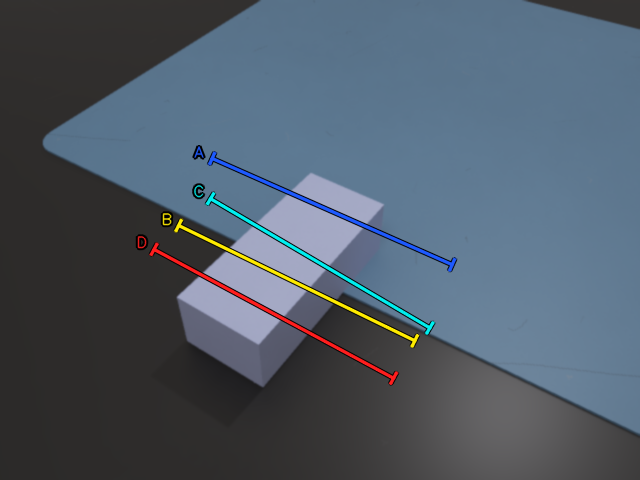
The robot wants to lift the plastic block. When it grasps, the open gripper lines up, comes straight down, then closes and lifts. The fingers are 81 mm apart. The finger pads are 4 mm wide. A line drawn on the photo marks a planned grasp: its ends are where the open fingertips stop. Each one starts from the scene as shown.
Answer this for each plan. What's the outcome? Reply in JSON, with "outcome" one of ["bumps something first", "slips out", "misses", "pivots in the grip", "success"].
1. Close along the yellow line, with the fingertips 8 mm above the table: {"outcome": "success"}
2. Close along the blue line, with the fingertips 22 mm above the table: {"outcome": "misses"}
